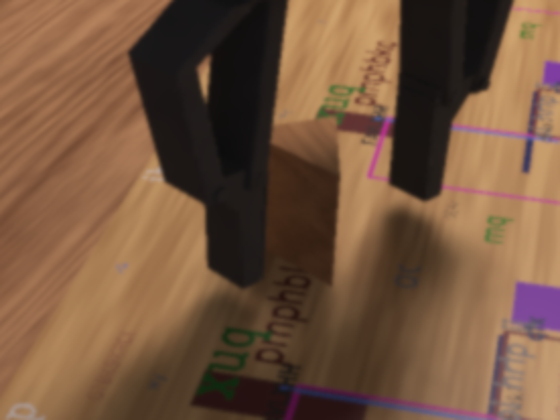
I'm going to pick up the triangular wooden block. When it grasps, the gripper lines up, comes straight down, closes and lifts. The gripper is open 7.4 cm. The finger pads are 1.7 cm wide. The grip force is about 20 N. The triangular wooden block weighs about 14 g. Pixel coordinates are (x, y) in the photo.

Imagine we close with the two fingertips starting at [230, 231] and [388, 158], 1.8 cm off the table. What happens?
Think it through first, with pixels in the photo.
Way in: clear.
The fingers overlap it by 2.1 cm from their tips.
Width at the pads: 2.9 cm
Once gripped, the pads press on it head-on.
Weight: about 14 g
Center of mass: [303, 194], 0.4 cm horizontally from the middle of where it's gripped
The pads can hold that.
Answer: It's held firmly, and lifts cleanly.
